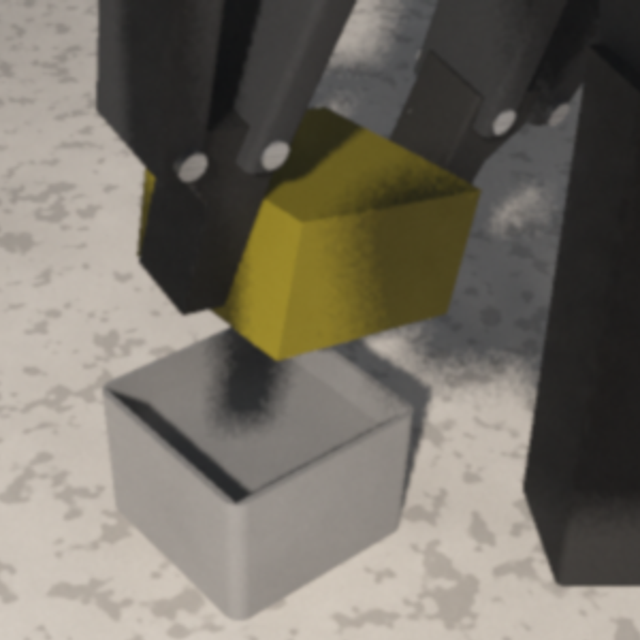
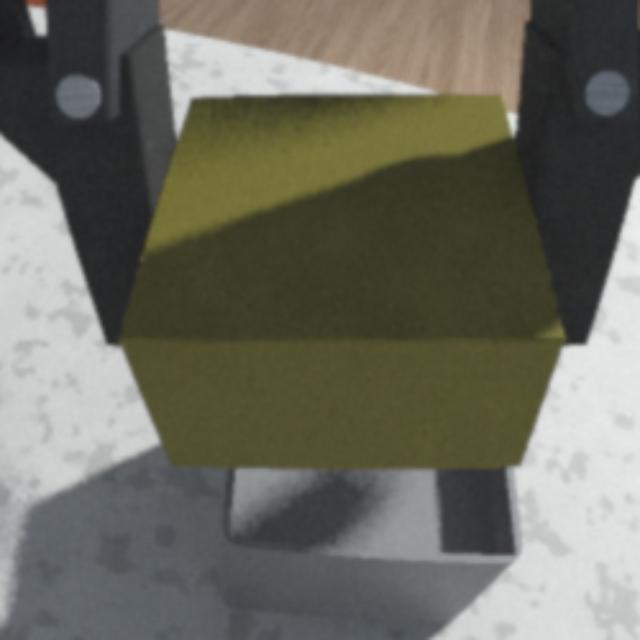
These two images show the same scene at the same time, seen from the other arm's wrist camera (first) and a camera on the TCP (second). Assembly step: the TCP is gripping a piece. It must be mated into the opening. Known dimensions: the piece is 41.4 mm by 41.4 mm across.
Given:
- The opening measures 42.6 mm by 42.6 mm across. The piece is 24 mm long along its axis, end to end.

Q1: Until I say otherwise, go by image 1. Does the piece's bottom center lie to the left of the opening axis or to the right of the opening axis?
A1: right

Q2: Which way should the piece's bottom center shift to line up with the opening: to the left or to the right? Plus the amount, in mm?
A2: left, 7 mm

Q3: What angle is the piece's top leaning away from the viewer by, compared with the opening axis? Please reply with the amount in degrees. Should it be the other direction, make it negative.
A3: 6

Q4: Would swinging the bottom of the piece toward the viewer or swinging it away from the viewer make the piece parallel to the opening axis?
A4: away

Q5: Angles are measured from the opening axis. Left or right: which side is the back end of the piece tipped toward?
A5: Right

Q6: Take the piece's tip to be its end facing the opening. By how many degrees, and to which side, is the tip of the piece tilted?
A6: 8° to the left

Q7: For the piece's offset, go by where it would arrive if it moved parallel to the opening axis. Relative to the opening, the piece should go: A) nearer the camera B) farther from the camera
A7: A

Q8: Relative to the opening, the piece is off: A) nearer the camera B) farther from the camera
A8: B
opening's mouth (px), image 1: (255, 398)
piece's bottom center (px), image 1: (291, 285)
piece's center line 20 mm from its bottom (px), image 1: (310, 182)
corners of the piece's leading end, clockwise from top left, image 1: (136, 256), (303, 224), (446, 314), (276, 362)
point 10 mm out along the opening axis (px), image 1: (255, 357)
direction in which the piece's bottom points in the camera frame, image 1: [-0.15, 0.79, 0.60]
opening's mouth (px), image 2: (376, 425)
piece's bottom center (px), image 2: (346, 333)
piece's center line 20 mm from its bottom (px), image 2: (344, 221)
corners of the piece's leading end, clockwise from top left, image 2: (214, 229), (483, 228), (520, 468), (171, 467)
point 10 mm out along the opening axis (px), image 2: (389, 390)
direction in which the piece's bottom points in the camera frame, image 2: [0.01, 0.67, 0.74]
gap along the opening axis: 22 mm
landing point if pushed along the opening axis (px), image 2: (323, 420)
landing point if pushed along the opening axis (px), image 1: (289, 382)
